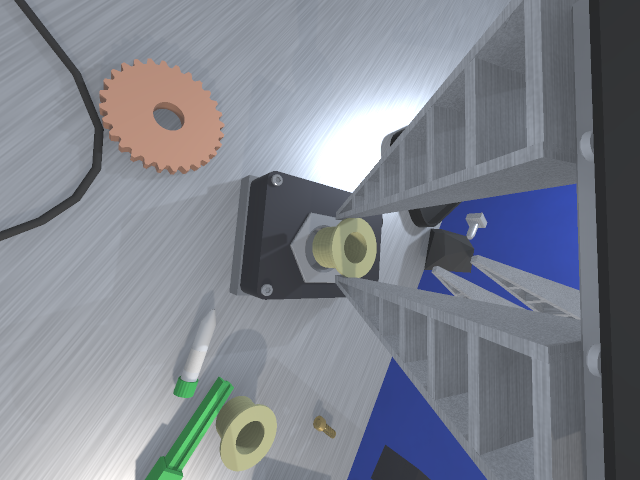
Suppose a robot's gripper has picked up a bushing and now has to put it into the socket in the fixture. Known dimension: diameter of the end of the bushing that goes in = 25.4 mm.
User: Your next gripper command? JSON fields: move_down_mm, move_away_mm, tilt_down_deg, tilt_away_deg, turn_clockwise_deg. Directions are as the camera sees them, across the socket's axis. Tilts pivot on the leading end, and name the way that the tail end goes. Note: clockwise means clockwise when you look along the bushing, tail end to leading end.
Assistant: {"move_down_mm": 1.0, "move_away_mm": 0.6, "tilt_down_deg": 0, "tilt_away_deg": 0, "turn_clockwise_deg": 0}
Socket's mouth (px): [324, 248]
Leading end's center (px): [328, 247]
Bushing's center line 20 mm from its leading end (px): [350, 247]
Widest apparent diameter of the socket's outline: 43 px
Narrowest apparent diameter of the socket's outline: 33 px
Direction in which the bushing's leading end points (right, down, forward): [-0.60, 0.03, 0.80]
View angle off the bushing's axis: 39°
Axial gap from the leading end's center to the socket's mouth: 0.005 m
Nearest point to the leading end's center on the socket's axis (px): [329, 248]
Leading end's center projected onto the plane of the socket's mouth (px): [323, 247]
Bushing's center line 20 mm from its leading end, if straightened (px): [350, 247]
